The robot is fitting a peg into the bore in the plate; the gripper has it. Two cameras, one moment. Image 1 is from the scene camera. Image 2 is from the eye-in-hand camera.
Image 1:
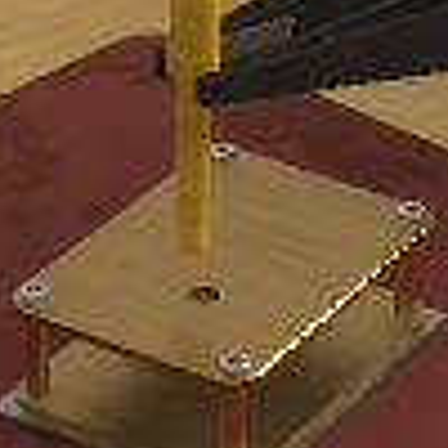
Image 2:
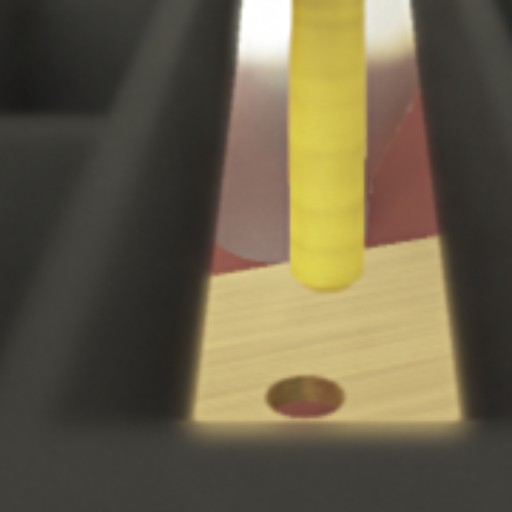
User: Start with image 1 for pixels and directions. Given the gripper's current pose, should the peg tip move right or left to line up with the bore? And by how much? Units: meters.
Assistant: 0.0025 m right
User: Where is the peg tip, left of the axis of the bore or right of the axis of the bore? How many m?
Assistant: 0.0025 m left
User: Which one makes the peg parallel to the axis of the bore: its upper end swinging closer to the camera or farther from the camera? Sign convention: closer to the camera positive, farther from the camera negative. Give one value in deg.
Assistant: 0
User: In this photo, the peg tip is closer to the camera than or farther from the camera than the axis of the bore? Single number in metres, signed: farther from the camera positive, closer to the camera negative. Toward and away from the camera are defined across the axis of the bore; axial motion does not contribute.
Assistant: +0.0007
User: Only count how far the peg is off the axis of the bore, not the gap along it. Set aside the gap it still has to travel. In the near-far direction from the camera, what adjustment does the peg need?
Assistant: Move it nearer the camera.
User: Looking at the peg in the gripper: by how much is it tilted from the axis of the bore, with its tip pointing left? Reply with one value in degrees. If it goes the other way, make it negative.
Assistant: 0
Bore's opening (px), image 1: [203, 295]
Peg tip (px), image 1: [192, 249]
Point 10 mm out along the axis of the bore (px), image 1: [203, 254]
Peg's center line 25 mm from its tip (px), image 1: [193, 142]
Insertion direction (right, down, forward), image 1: [-0.03, 0.75, 0.67]
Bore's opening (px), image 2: [305, 396]
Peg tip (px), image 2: [327, 282]
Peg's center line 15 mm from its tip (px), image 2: [327, 130]
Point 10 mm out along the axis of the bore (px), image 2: [305, 298]
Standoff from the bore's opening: 0.0108 m
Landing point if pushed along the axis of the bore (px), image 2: [326, 387]
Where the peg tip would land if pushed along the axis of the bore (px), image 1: [191, 293]
